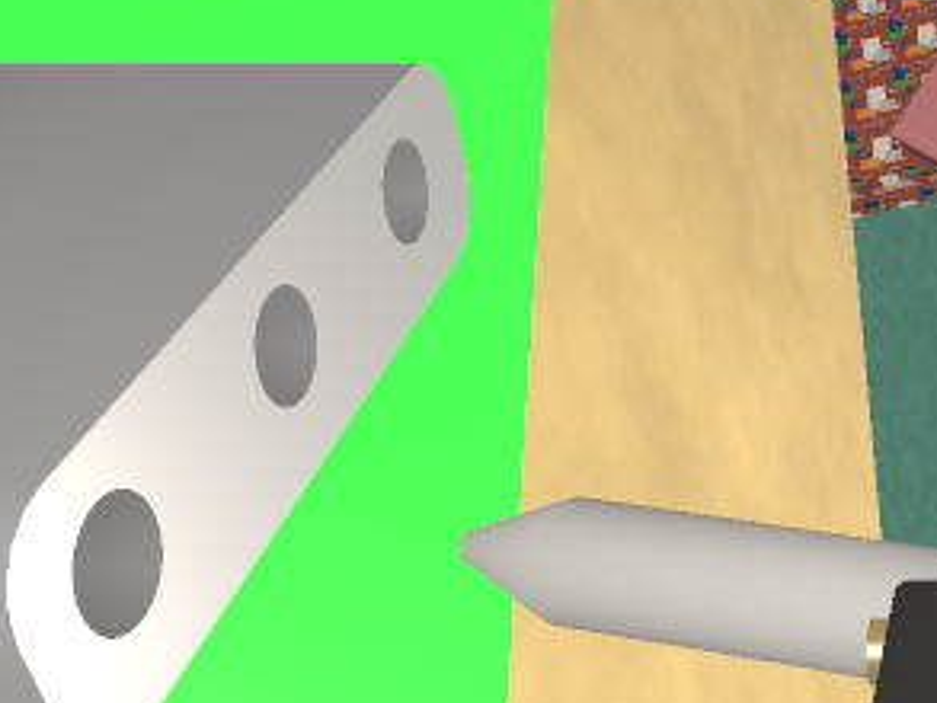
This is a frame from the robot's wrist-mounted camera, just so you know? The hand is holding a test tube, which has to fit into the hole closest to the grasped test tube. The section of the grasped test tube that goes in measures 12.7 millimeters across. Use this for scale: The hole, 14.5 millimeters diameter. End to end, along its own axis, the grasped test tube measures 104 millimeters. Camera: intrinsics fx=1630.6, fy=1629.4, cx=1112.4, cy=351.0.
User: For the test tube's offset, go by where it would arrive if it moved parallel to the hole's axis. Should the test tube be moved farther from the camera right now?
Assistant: No

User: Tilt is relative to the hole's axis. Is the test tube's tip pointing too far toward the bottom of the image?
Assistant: No

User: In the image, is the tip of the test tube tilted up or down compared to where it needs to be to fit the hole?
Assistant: up

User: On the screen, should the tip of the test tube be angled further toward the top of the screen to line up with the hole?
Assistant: No

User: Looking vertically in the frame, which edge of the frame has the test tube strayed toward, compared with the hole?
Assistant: The top edge

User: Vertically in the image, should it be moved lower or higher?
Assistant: Lower

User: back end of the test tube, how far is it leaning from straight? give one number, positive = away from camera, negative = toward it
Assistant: -14°

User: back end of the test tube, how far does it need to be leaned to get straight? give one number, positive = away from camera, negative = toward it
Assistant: +14°
